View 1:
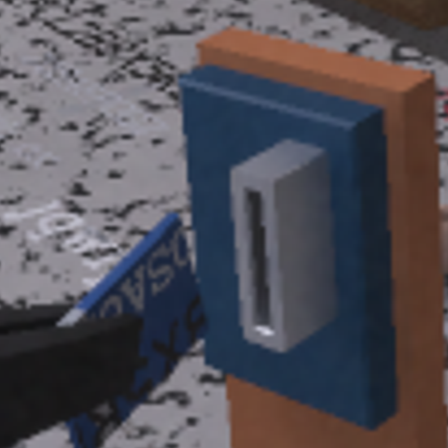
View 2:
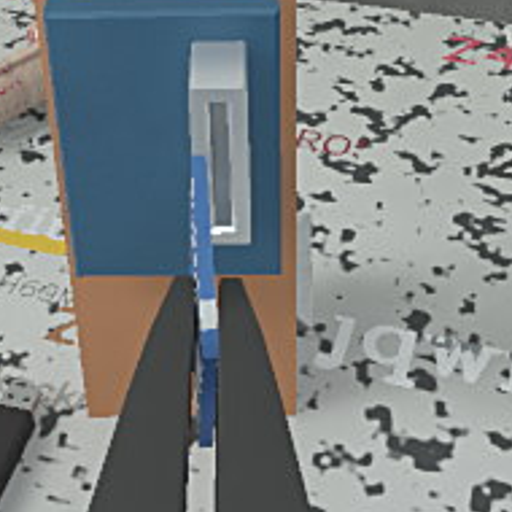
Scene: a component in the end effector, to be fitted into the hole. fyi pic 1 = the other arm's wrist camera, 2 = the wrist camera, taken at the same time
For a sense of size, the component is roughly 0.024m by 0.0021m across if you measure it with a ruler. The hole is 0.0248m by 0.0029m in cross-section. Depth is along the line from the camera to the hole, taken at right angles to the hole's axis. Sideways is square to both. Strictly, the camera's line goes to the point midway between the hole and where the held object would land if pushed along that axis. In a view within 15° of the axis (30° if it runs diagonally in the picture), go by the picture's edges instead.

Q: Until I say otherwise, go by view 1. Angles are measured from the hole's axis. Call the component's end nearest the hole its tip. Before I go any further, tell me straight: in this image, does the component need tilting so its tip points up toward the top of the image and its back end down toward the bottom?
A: No
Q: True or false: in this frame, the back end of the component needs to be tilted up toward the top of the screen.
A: True
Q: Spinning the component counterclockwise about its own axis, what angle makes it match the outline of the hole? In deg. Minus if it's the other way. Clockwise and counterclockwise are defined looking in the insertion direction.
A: 4
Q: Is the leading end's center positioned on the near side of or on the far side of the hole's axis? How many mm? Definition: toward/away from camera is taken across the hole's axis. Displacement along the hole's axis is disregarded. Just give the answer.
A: 1.0 mm to the far side
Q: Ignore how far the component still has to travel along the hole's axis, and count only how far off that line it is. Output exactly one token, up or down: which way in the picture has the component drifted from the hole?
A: up
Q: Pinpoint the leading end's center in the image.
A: (190, 271)
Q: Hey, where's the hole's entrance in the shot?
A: (257, 262)
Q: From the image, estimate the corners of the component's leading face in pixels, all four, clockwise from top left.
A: (170, 210), (181, 214), (209, 329), (199, 325)
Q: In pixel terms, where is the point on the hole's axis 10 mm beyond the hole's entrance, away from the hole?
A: (216, 286)
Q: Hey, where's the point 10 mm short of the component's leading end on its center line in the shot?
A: (152, 311)
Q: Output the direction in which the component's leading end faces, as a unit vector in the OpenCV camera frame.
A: [0.59, -0.56, 0.58]
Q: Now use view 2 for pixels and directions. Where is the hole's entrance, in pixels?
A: (220, 169)
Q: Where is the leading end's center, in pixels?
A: (197, 205)
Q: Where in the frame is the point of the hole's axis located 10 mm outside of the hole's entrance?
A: (220, 210)
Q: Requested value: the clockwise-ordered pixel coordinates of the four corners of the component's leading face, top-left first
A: (191, 154), (206, 154), (202, 252), (188, 252)
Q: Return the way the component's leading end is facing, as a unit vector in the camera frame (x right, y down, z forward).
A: [-0.05, -0.70, 0.71]
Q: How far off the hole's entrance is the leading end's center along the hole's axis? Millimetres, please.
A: 12.2 mm
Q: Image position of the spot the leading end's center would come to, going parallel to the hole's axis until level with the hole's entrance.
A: (199, 156)
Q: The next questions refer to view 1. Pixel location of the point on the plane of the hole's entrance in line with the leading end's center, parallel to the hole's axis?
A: (241, 241)
